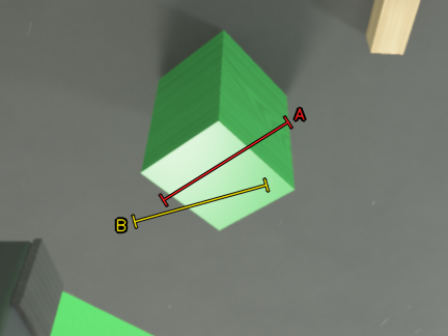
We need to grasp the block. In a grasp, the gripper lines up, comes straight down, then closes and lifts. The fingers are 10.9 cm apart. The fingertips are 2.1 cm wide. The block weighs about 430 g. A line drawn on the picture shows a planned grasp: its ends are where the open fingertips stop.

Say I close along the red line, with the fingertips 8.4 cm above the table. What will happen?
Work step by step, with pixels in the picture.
Open fingertips: [163, 200] and [288, 122]
Way in: clear.
The fingers overlap it by 1.6 cm from their tips.
Width at the pads: 6.4 cm
Once gripped, the pads press on it head-on.
Weight: about 430 g
Center of mass: [221, 130], 0.2 cm horizontally from the middle of where it's gripped
The pads can hold that.
Answer: It's held firmly, and lifts cleanly.
